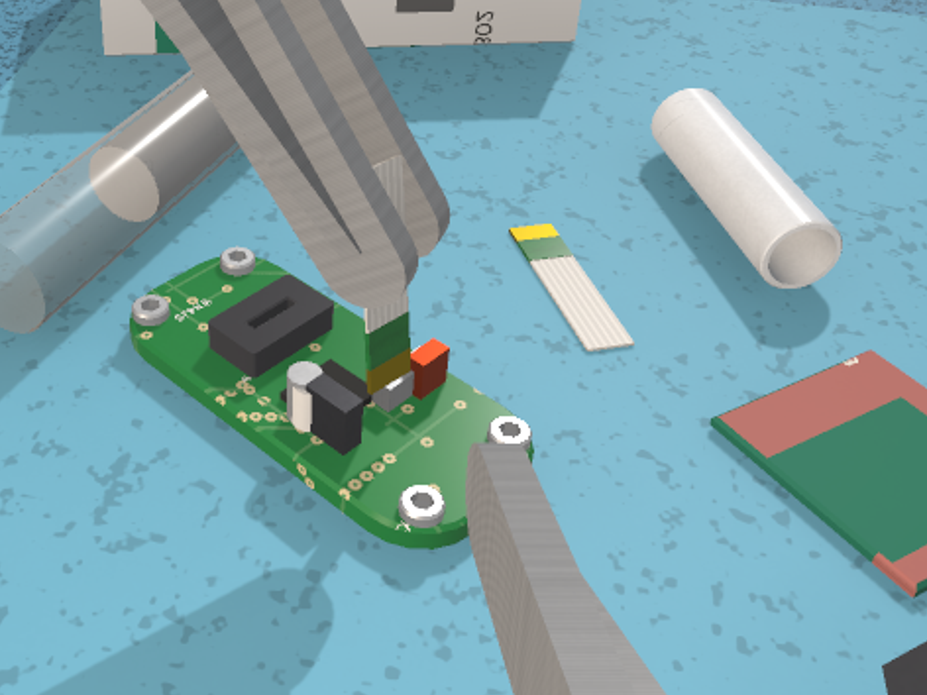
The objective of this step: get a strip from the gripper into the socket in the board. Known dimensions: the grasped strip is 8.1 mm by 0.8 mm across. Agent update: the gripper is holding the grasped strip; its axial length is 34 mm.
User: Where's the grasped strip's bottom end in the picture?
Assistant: [389, 381]
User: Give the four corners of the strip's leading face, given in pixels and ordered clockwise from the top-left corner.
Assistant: [367, 392], [406, 368], [410, 371], [371, 395]
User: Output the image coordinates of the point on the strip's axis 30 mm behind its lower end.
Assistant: [382, 192]
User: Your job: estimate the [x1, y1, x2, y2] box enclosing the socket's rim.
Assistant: [246, 297, 295, 327]
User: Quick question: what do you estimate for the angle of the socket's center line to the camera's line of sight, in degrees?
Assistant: 51°
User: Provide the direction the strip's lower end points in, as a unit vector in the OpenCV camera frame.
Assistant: [0.08, 0.91, 0.41]
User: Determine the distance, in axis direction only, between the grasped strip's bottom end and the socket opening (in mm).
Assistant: 3.5 mm
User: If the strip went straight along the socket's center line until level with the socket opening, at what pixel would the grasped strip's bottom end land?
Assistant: [387, 399]
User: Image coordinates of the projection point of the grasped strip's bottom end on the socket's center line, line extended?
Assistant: [271, 294]
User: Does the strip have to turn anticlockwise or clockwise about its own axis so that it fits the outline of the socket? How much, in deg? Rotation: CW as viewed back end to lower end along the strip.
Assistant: Anticlockwise, 2°
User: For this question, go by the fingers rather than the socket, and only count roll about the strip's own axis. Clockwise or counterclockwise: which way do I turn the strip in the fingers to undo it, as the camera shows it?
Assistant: counterclockwise
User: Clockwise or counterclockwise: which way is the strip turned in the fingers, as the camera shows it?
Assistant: clockwise
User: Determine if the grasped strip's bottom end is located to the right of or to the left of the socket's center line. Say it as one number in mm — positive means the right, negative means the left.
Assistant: 18.0
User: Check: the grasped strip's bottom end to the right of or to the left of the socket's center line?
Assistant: Right
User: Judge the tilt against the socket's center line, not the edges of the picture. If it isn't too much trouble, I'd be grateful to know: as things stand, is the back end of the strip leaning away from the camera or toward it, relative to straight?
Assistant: Away
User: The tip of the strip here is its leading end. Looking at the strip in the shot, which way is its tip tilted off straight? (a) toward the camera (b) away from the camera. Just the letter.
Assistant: a
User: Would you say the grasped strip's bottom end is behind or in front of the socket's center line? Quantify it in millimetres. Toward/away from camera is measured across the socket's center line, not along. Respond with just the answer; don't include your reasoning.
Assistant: In front, 18.6 mm
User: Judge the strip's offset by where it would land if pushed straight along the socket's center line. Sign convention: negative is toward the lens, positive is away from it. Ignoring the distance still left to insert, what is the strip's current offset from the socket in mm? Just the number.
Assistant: -18.6
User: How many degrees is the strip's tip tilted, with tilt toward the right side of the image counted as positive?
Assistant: 5°
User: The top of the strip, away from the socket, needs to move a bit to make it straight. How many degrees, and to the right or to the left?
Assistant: 5° to the right
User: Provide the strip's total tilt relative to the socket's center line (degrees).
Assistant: 9°
